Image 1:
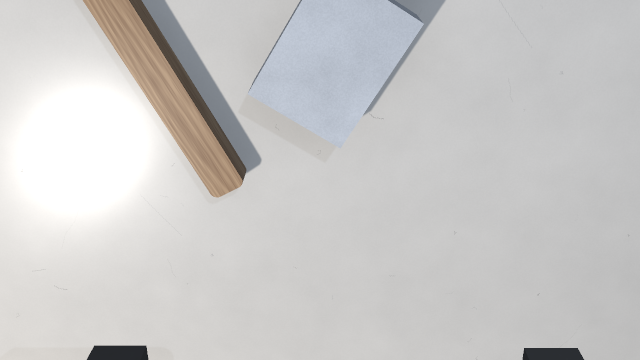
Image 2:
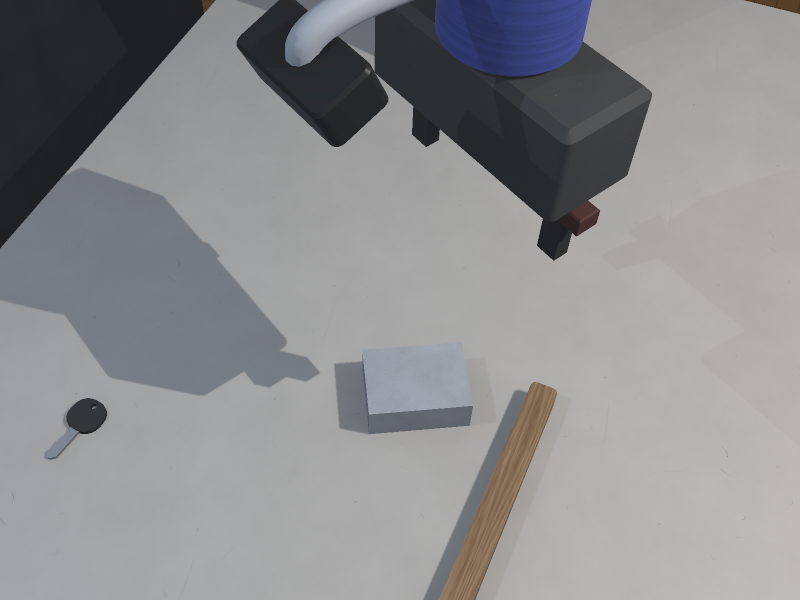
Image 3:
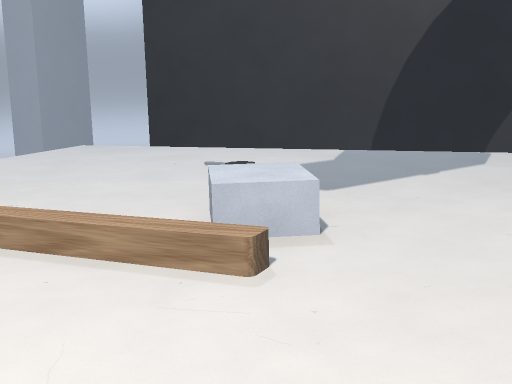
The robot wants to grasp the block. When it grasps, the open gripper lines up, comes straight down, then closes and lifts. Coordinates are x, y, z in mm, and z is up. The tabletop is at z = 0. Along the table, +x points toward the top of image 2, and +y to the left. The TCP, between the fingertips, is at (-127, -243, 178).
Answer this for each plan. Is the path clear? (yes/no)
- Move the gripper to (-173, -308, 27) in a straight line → yes
